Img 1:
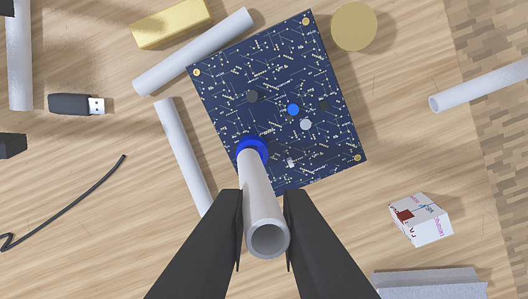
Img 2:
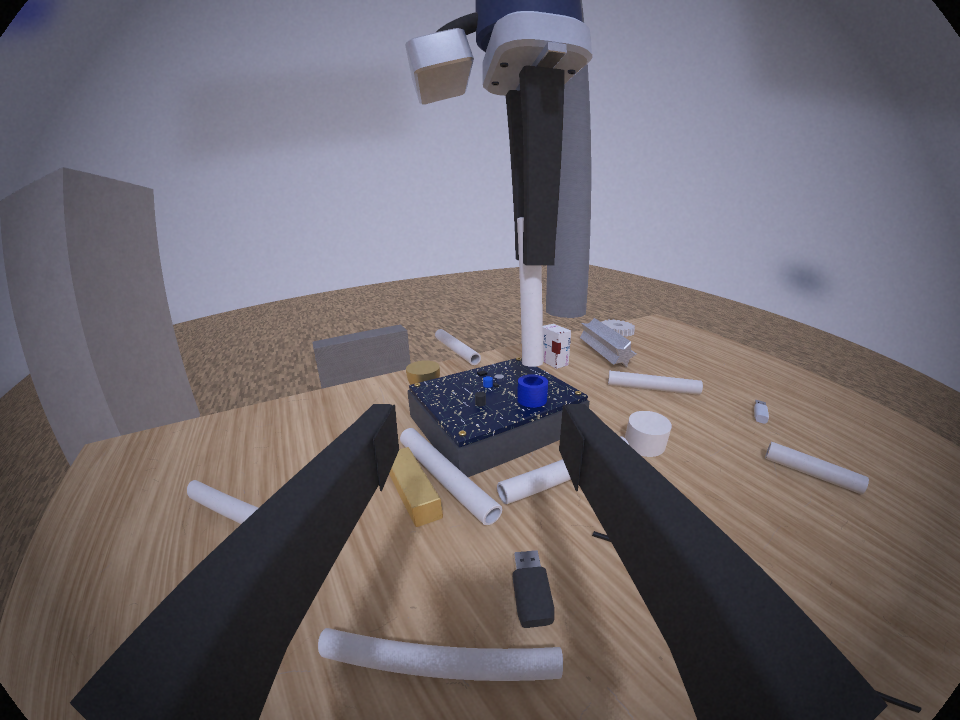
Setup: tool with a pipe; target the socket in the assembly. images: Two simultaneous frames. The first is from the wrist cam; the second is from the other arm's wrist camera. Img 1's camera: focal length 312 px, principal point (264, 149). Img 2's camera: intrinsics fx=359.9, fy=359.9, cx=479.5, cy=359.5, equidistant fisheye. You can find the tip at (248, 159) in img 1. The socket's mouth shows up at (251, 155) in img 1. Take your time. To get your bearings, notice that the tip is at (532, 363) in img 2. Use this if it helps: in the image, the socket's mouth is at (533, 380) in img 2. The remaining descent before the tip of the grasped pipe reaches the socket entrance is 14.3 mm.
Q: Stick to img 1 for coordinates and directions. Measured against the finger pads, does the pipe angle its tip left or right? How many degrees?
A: left, 6 deg

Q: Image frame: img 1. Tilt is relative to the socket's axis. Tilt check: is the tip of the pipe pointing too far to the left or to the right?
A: left

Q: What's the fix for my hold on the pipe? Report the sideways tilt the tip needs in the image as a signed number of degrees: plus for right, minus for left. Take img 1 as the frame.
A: 6°

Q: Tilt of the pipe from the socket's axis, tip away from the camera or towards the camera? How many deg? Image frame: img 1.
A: away, 2 deg

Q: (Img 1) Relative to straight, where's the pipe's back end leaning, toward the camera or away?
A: It's leaning toward the camera.

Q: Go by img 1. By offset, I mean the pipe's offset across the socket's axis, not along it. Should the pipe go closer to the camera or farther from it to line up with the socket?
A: Farther
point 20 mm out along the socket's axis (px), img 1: (250, 164)
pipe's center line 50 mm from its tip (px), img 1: (255, 187)
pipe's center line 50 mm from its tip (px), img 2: (531, 289)
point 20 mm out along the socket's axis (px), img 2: (534, 354)
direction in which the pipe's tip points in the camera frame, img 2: [0.05, 0.96, 0.29]
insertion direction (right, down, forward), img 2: [0.02, 0.92, 0.39]
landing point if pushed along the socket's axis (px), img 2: (531, 382)
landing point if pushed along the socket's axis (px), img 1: (249, 153)

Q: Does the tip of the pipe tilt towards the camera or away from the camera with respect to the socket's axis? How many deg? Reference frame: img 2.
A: towards, 6 deg

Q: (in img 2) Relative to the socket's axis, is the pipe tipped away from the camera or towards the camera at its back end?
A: away
